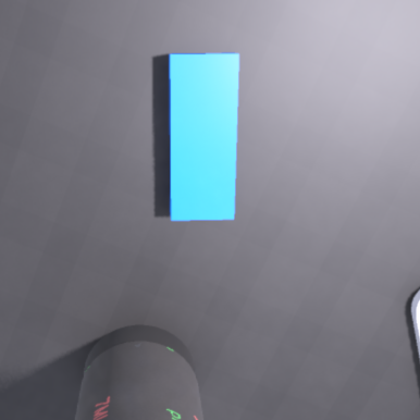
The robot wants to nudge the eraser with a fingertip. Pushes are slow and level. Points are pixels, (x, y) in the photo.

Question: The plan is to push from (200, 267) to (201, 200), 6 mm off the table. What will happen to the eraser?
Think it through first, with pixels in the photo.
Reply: In the photo, it goes mostly up.
The center of mass is at (202, 137).
The push's line passes through the center of mass.
Pushing up, through the center of mass, slides it with almost no turn.
Answer: It slides along with almost no turn.
